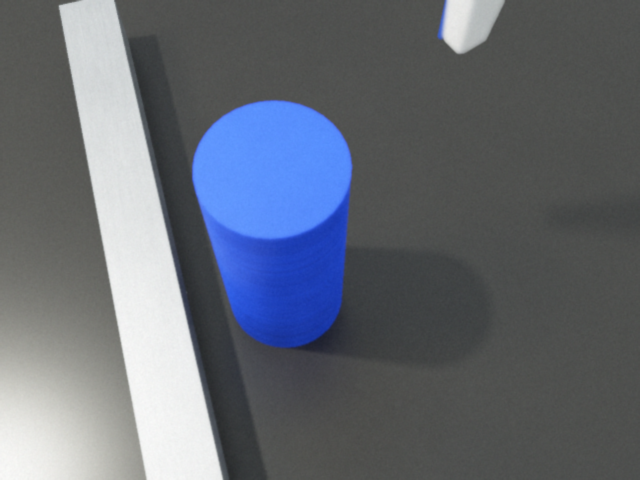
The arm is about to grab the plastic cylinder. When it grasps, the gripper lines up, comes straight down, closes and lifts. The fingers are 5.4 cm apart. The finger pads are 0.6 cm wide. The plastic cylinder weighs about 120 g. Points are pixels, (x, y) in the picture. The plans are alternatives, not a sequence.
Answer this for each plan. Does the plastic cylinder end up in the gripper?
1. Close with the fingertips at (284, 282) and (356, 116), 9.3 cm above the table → No.
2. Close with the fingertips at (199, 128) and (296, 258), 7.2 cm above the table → No.
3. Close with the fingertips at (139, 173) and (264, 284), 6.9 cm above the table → No.
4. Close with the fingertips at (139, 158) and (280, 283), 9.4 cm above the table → No.
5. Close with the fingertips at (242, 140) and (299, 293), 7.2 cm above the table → Yes.
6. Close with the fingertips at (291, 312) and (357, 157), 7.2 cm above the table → No.
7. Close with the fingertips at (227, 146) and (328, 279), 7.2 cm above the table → Yes.
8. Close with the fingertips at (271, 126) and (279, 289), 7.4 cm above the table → Yes.
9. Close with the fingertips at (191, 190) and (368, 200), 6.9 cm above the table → Yes.
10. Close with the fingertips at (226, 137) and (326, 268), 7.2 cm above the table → Yes.
